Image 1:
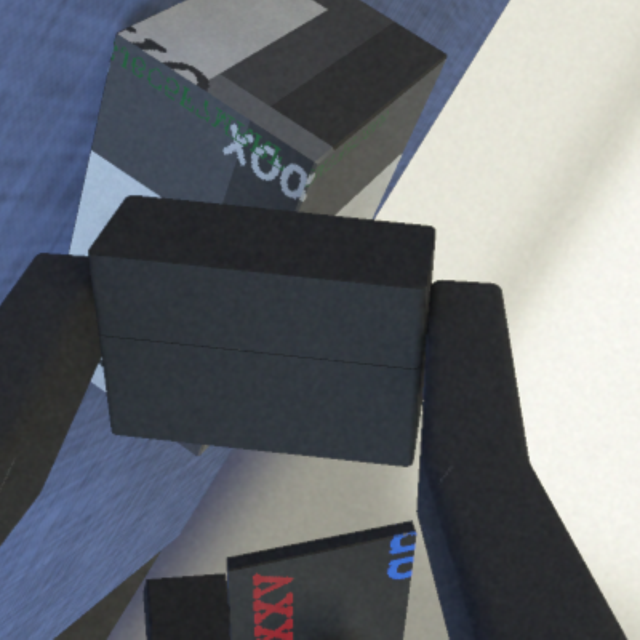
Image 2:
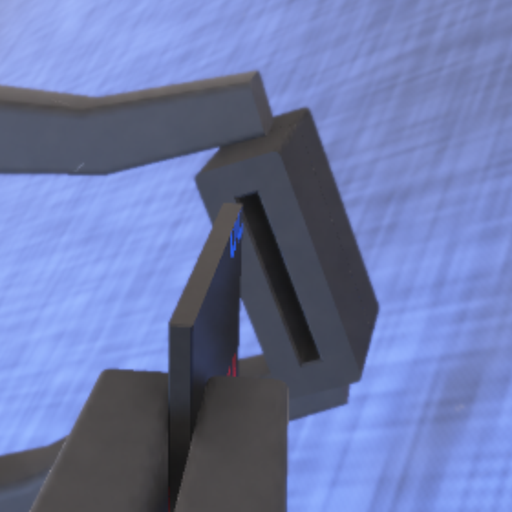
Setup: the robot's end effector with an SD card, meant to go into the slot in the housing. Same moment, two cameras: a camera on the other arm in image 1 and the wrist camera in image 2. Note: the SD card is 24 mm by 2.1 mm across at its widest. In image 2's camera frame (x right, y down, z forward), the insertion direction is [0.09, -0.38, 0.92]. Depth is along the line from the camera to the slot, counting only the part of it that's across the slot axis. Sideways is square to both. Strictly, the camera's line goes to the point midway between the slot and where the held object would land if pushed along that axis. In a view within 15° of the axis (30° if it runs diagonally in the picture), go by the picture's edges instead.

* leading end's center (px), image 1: (323, 544)
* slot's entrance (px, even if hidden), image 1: (272, 414)
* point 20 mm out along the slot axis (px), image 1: (274, 534)
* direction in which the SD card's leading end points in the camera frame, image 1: [0.10, -0.81, -0.58]
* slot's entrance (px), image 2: (280, 281)
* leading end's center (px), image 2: (231, 303)
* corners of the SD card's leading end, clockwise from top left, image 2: (223, 202), (243, 203), (237, 397), (220, 396)
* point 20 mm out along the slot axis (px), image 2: (248, 346)
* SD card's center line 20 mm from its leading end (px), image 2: (202, 385)
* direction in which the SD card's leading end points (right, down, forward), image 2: [0.00, -0.39, 0.92]
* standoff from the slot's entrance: 21 mm
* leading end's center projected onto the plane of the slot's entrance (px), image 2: (267, 238)
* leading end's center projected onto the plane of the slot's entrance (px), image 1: (325, 417)

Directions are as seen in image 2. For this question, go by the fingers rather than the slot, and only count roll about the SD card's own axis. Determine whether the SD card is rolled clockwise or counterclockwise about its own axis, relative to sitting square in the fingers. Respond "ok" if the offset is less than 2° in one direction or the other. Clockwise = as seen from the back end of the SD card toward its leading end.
ok

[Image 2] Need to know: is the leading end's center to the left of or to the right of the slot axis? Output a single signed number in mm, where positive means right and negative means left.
-4

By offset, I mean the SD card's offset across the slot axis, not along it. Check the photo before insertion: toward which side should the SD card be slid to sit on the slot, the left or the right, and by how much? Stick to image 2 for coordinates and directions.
The right, 4 mm

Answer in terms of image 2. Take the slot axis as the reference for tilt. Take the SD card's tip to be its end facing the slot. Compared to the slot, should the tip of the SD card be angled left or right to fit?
Right.

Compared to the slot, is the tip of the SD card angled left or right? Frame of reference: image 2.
Left.

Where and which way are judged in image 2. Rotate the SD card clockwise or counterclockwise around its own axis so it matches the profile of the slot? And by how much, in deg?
22.3° counterclockwise

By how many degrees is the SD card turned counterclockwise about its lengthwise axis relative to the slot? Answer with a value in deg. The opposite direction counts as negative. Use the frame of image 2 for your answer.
-22.3

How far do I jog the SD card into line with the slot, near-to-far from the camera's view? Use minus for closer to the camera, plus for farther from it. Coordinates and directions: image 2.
+5 mm

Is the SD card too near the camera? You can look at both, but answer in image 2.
Yes

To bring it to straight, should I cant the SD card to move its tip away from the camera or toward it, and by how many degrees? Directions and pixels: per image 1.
Tip away from the camera, 4.7°
